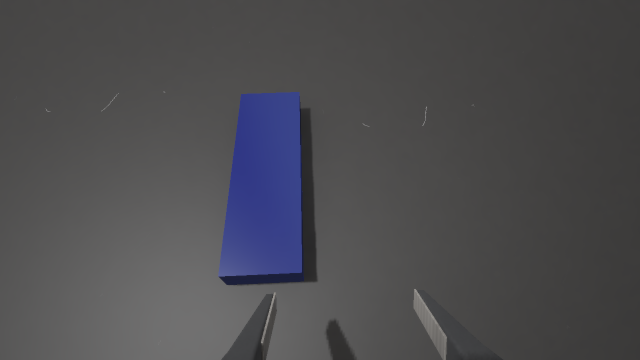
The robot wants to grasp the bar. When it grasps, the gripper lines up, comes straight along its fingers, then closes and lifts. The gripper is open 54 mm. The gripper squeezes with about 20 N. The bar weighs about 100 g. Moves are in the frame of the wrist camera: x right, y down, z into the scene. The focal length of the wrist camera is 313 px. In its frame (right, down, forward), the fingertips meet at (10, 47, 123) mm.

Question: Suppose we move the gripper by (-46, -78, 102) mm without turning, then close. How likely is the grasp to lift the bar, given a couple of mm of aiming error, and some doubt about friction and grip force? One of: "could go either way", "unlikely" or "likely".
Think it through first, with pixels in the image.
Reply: Open fingertips: (232, 137) and (307, 136)
Their height above the table: 11 mm
Way in: clear.
The fingers overlap it by 13 mm from their tips.
Width at the pads: 44 mm
Once gripped, the pads press on it head-on.
Weight: about 100 g
Center of mass: (268, 175)
The pads can hold that.
Answer: likely

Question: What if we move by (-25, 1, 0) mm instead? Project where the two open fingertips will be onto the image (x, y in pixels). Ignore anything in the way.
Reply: (211, 304) and (348, 300)
